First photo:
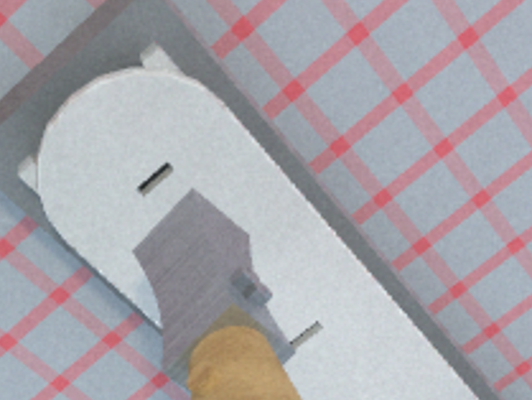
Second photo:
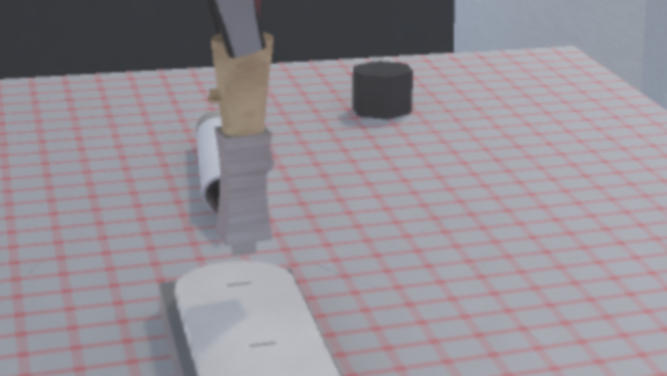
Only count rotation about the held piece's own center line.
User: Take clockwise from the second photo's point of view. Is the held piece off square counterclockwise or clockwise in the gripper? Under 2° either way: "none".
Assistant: counterclockwise
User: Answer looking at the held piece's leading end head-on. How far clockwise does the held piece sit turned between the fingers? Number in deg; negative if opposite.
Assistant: 6
